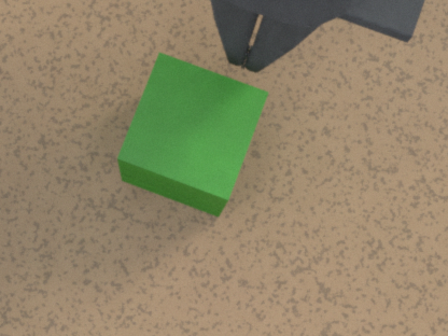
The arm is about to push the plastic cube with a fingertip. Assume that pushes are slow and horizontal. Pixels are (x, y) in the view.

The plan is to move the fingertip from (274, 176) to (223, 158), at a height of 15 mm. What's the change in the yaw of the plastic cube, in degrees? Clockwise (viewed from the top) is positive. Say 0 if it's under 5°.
0
